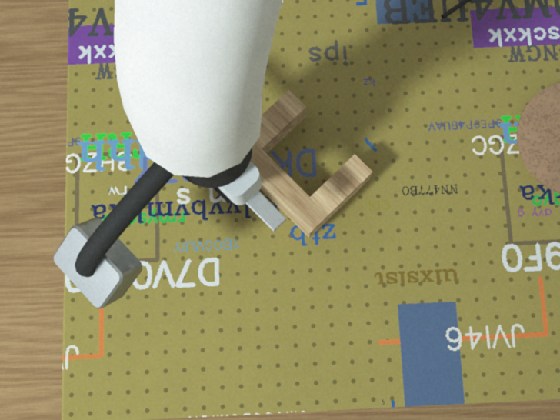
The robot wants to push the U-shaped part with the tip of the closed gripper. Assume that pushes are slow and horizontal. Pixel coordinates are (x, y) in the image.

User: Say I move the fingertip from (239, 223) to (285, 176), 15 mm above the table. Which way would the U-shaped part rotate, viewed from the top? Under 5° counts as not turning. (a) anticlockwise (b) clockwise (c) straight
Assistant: c
